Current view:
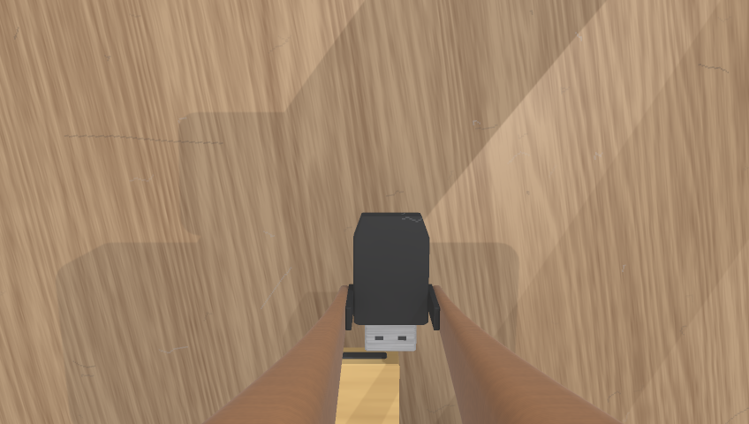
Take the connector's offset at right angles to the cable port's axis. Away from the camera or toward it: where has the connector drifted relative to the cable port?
Toward it
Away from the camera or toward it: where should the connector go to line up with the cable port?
Away from it
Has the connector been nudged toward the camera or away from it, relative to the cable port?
Toward it
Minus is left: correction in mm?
-8 mm
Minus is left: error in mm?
8 mm
